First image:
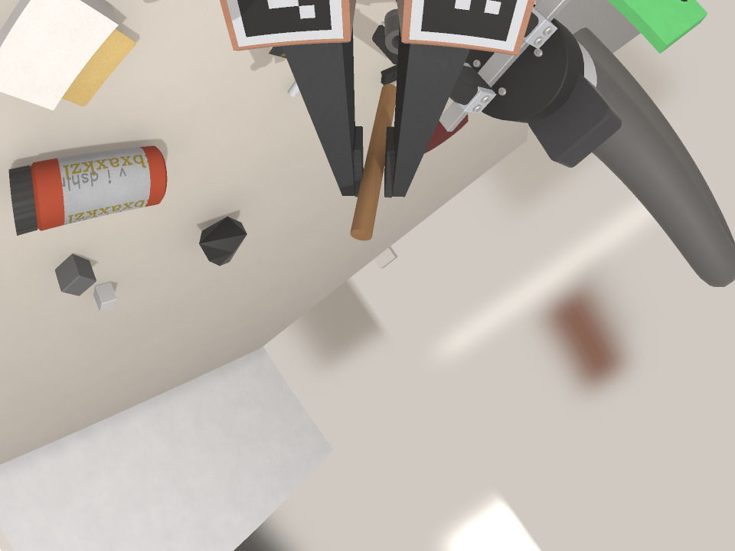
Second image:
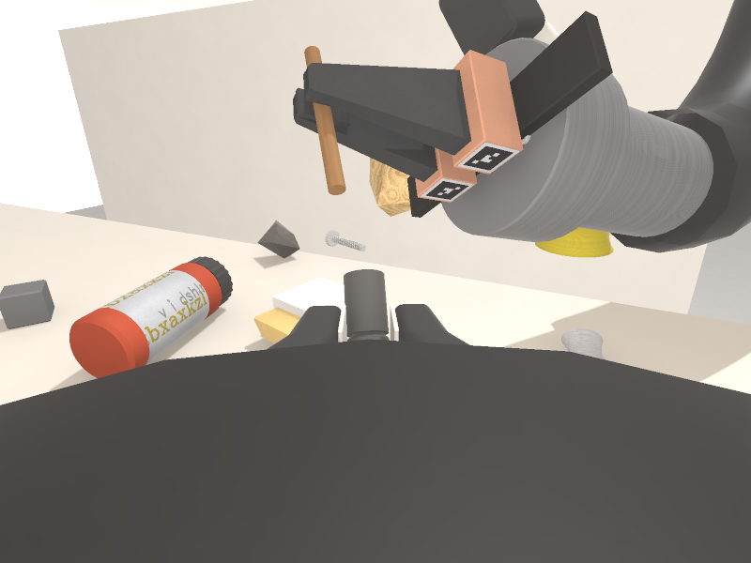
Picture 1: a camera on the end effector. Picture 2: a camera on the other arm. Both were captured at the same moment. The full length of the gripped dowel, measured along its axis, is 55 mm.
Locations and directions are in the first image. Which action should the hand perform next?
Swing the gripped dowel's back end 8.2° right and 2.7° toward the camera, pivoting on its leading end. Move the gripped dowel 5 mm right and 4 mm toward the camera. Then guide it straight in.
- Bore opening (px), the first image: (400, 42)
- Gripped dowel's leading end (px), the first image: (389, 90)
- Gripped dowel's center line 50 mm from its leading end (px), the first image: (364, 216)
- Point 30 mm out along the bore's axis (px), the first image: (404, 83)
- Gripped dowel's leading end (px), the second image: (337, 190)
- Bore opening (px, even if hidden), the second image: (363, 275)
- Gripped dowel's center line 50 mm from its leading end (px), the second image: (314, 64)
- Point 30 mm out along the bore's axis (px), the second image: (357, 176)
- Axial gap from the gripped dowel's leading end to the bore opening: 27 mm
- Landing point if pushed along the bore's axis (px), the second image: (341, 279)
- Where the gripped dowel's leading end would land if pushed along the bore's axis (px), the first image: (388, 52)

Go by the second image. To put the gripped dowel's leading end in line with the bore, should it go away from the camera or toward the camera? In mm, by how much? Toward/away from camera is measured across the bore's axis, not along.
Toward, 2 mm

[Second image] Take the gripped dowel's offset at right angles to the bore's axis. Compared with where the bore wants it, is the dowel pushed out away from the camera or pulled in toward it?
Pushed out
